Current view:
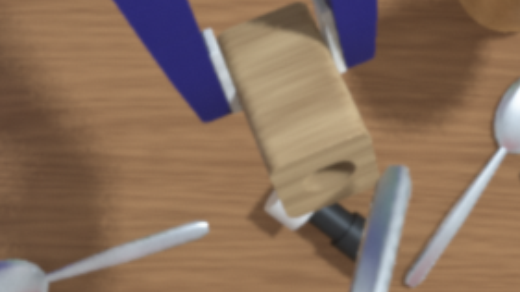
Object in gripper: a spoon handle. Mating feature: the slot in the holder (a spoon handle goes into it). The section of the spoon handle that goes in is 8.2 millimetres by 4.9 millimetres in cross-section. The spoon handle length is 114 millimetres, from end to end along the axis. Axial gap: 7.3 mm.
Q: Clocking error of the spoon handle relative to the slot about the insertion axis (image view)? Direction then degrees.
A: CCW 19 deg

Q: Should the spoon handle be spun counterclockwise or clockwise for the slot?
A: Clockwise

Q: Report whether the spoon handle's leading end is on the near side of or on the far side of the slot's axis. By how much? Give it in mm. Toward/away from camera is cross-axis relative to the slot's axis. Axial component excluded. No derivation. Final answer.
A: near side, 3.5 mm

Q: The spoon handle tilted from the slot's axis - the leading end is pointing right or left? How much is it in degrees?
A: right, 34°

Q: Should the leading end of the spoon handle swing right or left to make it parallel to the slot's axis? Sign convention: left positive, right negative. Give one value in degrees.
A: 34
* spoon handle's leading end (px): [397, 168]
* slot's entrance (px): [329, 176]
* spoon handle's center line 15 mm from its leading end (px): [383, 230]
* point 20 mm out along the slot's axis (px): [362, 251]
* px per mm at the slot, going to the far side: 2.2
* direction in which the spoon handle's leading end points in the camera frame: [0.21, -0.92, 0.32]
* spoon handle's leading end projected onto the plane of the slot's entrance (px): [385, 142]
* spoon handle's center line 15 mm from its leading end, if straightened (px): [425, 226]
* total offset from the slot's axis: 14.6 mm
